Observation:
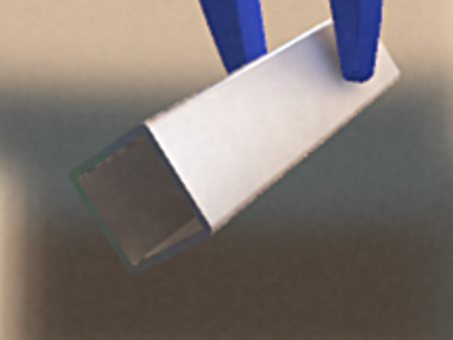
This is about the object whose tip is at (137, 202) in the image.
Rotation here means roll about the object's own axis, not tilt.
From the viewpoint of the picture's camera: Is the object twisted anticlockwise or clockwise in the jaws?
Anticlockwise
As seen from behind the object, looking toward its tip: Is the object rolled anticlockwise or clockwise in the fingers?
Clockwise
